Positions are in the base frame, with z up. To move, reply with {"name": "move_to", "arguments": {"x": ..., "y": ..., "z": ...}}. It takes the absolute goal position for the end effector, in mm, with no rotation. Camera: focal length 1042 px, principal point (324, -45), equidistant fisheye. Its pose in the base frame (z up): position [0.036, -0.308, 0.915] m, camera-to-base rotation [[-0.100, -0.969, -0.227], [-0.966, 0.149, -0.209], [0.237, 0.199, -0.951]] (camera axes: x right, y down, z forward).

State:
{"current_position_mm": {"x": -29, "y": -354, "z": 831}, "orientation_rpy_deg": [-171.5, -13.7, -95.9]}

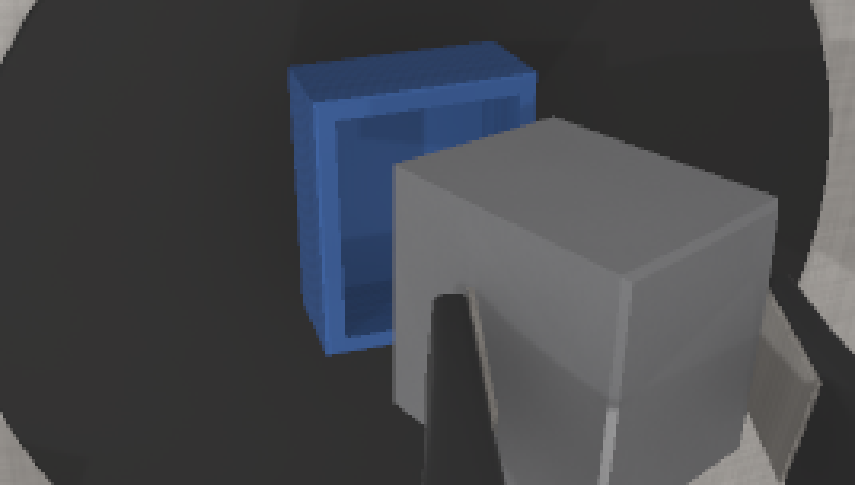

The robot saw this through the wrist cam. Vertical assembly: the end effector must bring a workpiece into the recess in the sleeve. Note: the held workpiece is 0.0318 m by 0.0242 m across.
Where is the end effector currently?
{"x": -29, "y": -354, "z": 831}

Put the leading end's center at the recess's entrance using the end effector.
{"name": "move_to", "arguments": {"x": -31, "y": -354, "z": 816}}
